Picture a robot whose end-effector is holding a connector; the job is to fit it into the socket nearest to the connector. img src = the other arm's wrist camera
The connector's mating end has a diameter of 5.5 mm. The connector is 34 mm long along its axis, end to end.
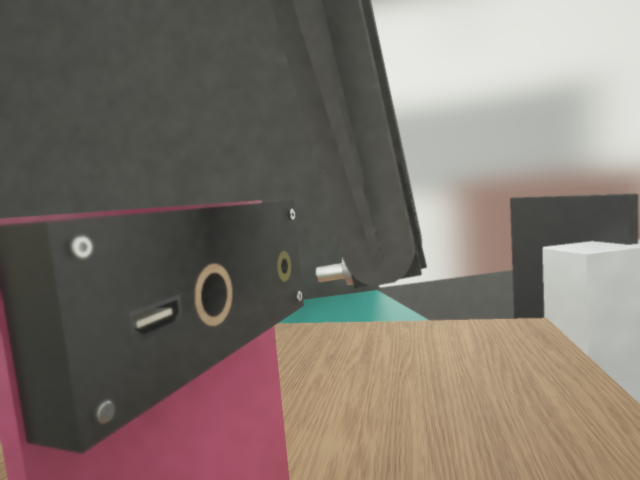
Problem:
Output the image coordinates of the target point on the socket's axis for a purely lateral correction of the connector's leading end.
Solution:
[318, 265]

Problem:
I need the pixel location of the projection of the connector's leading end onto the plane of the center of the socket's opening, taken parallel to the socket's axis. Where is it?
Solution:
[281, 275]

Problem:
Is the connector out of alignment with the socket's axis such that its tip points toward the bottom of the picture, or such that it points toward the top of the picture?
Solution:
down

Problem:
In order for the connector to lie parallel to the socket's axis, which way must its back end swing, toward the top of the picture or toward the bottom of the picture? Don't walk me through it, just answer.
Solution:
down

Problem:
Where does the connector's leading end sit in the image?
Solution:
[316, 274]

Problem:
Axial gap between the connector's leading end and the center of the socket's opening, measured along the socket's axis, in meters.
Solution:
0.0141 m

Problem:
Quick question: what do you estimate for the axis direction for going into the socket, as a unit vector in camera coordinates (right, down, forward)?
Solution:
[-0.93, 0.04, 0.37]

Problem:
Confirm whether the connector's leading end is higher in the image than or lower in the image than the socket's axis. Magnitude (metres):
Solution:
lower, 0.0034 m

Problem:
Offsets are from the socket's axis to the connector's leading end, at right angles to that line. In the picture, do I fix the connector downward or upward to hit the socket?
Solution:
Fix it upward in the picture.

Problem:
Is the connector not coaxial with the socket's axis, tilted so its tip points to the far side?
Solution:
no

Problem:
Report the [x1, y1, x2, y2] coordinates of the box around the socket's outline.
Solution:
[280, 258, 287, 273]

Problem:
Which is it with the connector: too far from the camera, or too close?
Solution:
Too close to the camera, 2.5 mm.

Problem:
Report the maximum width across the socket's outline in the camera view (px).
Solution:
15 px

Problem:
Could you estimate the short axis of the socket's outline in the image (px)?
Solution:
7 px

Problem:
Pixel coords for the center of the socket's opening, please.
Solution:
[284, 266]

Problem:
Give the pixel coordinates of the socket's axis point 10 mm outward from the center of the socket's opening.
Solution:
[308, 265]

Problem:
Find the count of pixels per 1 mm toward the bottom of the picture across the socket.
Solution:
2.6
